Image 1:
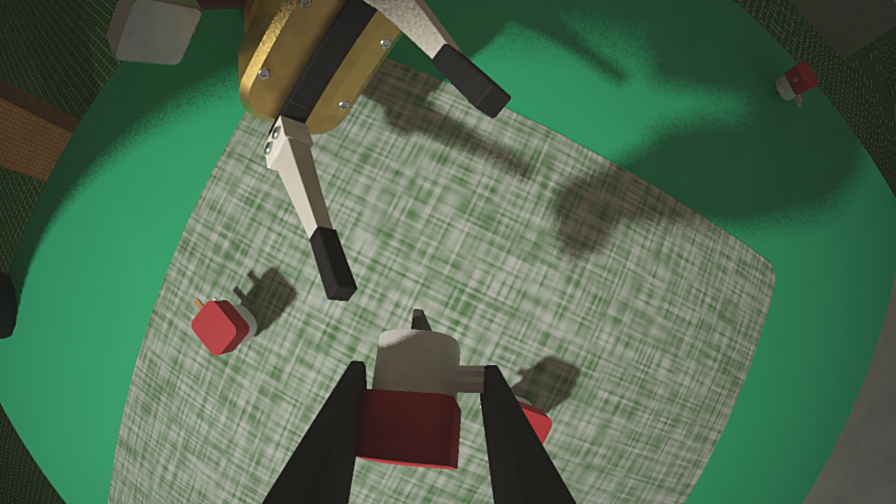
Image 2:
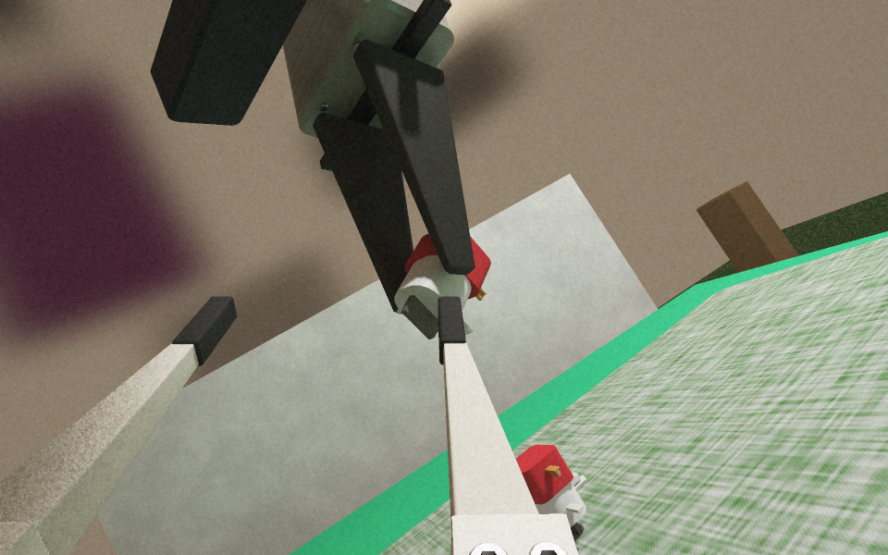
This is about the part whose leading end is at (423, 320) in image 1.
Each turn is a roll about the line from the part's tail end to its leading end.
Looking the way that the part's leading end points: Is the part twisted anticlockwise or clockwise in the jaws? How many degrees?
anticlockwise, 11 deg
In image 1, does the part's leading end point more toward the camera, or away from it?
away
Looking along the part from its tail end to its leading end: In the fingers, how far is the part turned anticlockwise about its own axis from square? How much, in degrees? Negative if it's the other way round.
+11
